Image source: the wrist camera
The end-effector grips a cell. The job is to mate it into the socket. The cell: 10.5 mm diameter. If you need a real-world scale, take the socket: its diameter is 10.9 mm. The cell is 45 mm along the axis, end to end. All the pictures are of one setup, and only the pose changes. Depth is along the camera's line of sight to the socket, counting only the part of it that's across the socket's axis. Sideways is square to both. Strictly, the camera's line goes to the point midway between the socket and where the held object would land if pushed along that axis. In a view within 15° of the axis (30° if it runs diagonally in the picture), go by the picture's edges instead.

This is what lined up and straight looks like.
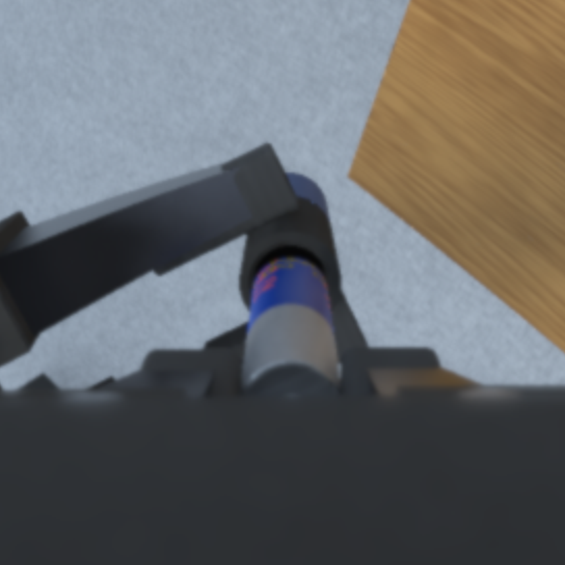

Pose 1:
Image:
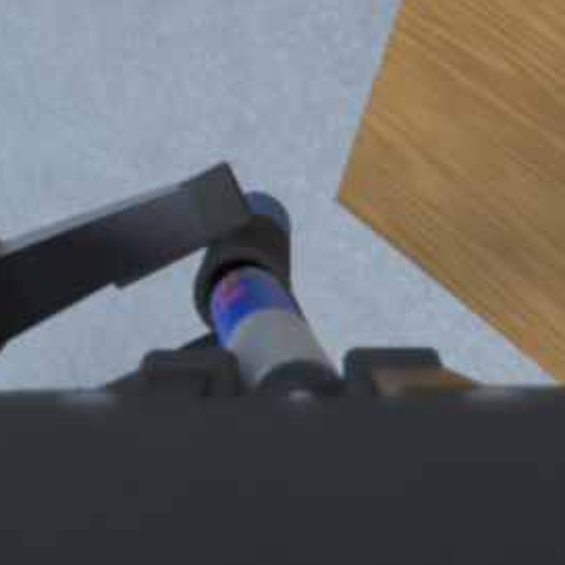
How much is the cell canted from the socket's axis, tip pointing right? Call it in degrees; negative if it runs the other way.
-8.6
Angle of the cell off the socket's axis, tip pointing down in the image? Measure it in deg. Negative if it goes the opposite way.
0.7
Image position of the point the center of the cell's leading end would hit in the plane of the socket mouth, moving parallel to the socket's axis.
[251, 283]

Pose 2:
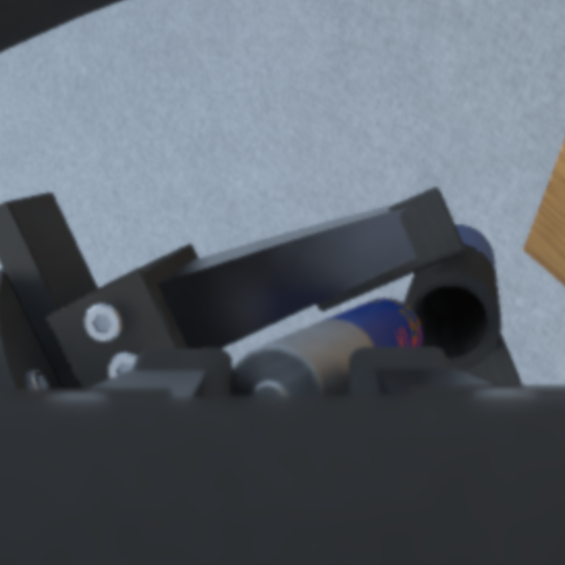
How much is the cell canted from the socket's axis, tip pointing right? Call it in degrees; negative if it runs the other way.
10.1
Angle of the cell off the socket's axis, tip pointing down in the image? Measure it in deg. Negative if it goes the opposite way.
4.3
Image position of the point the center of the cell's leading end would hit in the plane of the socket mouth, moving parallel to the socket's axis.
[391, 322]

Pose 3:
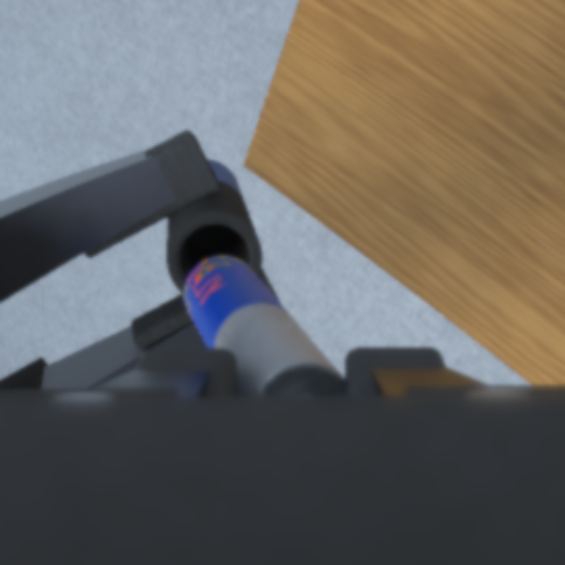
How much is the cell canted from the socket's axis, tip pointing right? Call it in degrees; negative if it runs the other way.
-8.1
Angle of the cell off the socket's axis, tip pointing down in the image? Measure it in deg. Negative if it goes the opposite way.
-0.7
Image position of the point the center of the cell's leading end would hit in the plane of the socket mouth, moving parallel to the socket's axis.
[215, 259]

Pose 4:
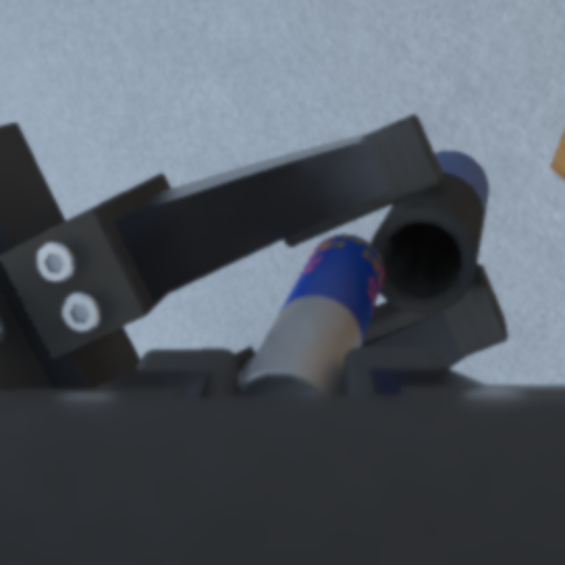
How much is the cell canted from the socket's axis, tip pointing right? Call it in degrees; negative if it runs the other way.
-2.9
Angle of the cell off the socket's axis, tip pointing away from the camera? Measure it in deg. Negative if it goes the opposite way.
-4.4
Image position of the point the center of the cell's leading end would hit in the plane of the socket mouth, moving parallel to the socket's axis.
[347, 268]
